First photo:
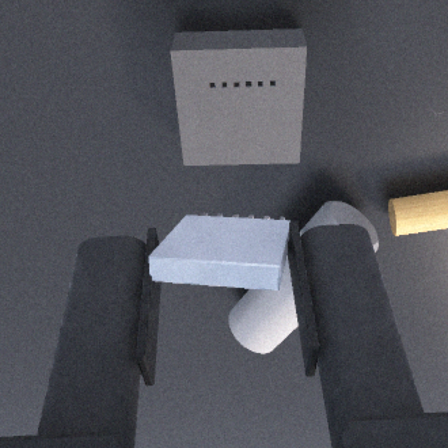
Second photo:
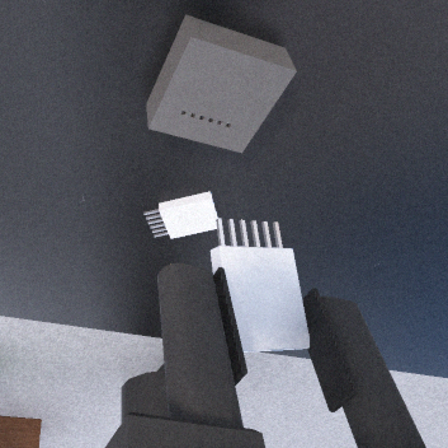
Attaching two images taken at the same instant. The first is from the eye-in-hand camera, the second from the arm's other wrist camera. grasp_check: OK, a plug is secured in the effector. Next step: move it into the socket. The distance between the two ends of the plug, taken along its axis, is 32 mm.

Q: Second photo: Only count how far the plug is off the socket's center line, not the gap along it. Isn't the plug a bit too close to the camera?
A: Yes
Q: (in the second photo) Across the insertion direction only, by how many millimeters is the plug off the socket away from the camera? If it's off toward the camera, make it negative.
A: -6.1 mm
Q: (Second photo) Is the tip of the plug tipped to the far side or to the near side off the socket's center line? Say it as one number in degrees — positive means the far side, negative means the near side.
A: -22.1
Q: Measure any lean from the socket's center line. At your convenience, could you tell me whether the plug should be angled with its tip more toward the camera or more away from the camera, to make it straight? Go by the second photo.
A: Away
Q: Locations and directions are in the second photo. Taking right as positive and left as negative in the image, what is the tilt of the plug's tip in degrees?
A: 5.2°
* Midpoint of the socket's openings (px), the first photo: [242, 84]
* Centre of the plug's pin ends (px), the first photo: [243, 217]
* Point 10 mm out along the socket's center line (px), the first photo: [242, 99]
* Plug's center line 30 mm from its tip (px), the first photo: [215, 268]
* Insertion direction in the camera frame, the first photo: [0.01, -0.68, 0.74]
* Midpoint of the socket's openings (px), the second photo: [206, 119]
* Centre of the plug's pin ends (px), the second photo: [247, 220]
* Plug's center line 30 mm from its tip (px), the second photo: [266, 340]
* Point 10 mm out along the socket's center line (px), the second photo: [210, 137]
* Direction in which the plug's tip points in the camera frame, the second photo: [-0.06, -0.93, 0.37]
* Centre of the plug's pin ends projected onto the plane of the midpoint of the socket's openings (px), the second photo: [216, 102]
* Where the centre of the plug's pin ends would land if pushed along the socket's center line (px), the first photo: [242, 109]
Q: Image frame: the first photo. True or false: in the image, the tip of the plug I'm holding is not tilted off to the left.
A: True
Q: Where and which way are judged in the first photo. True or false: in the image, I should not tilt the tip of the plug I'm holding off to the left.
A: False
